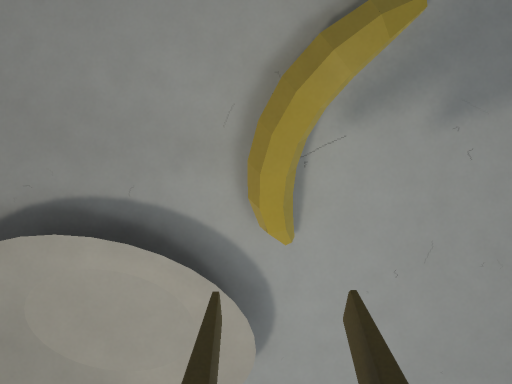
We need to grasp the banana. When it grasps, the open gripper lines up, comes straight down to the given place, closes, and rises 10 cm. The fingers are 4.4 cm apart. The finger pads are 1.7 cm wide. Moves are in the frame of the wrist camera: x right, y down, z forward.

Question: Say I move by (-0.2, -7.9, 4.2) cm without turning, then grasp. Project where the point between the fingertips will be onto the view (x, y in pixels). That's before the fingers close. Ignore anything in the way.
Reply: (271, 109)

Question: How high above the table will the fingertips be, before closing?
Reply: 1.2 cm

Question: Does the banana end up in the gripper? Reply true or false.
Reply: false

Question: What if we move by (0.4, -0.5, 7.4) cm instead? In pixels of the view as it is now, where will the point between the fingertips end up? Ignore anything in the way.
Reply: (279, 252)

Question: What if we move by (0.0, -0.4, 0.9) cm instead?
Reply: (281, 287)

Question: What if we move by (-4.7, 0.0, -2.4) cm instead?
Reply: (121, 334)
